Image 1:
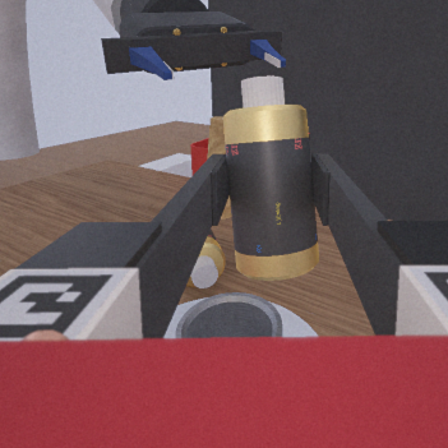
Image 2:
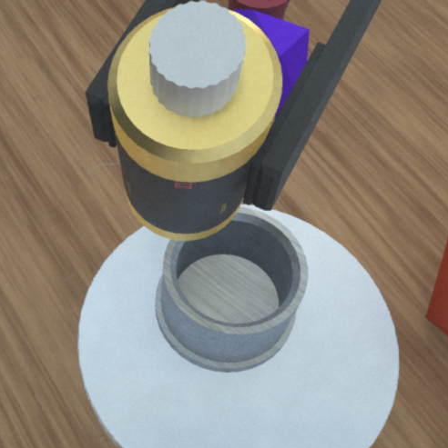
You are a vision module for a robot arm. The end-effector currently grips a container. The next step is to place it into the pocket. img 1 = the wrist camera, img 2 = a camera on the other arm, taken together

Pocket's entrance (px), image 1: (229, 325)
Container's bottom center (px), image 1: (278, 266)
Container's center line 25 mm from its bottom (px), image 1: (273, 206)
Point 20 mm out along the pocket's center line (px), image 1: (228, 285)
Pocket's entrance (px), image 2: (234, 267)
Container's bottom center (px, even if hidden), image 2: (184, 185)
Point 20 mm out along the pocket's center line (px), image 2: (243, 237)
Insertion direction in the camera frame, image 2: [0.08, 0.44, 0.90]
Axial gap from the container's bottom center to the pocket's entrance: 30.4 mm
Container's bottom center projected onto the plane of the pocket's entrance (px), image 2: (179, 236)
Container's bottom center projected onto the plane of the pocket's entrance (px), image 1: (277, 328)

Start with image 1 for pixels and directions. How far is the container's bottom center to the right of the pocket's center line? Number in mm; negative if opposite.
20.8

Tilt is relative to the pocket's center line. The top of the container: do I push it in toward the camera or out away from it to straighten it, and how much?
In toward the camera, 14 degrees

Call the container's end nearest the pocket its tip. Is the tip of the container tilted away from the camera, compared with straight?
No

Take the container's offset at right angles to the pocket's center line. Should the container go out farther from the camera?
Yes

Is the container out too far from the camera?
No

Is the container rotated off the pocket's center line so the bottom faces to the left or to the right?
Right

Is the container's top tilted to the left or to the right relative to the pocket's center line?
Left
